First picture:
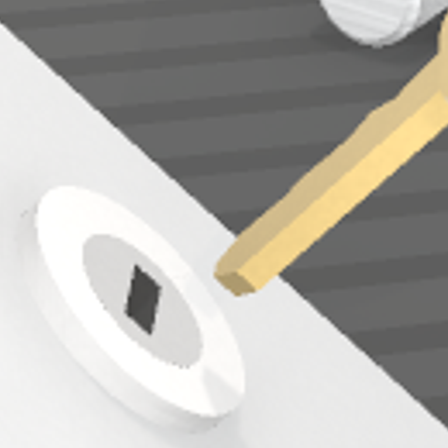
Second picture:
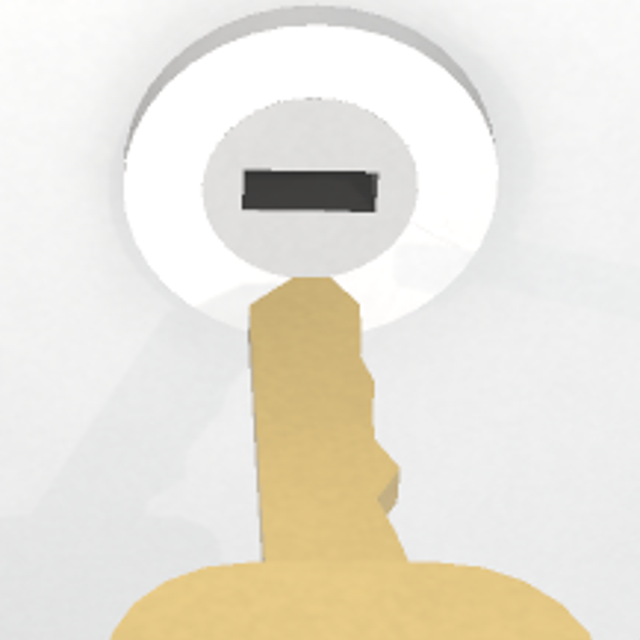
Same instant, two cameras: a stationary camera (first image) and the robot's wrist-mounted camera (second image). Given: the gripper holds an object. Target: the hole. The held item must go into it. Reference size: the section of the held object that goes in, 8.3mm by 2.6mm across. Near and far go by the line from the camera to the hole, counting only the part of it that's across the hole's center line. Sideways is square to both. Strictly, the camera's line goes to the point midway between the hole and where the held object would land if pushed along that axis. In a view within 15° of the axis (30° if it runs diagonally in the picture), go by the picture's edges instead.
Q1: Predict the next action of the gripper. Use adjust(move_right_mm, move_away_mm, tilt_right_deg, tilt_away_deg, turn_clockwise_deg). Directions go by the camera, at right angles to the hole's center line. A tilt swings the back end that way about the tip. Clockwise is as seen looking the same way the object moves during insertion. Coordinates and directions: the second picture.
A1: adjust(0.3, -3.6, -2, 0, 0)
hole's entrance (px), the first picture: (142, 299)
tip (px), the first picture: (225, 280)
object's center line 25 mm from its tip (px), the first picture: (437, 92)
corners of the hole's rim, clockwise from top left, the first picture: (134, 263), (161, 286), (151, 337), (124, 313)
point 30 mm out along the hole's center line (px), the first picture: (392, 79)
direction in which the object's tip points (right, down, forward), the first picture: [-0.69, 0.56, 0.45]
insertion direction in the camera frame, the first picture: [-0.69, 0.55, 0.48]
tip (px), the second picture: (311, 293)
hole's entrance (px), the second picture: (309, 190)
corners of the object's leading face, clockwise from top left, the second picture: (292, 277), (331, 277), (329, 309), (291, 309)
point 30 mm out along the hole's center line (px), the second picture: (327, 493)
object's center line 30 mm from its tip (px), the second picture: (345, 627)
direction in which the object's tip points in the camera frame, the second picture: [0.00, -0.61, 0.79]
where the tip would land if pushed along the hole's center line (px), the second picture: (308, 235)
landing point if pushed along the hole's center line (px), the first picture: (172, 326)
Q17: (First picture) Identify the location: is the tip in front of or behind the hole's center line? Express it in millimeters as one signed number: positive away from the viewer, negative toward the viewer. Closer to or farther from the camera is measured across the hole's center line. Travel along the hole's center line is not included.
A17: 1.1
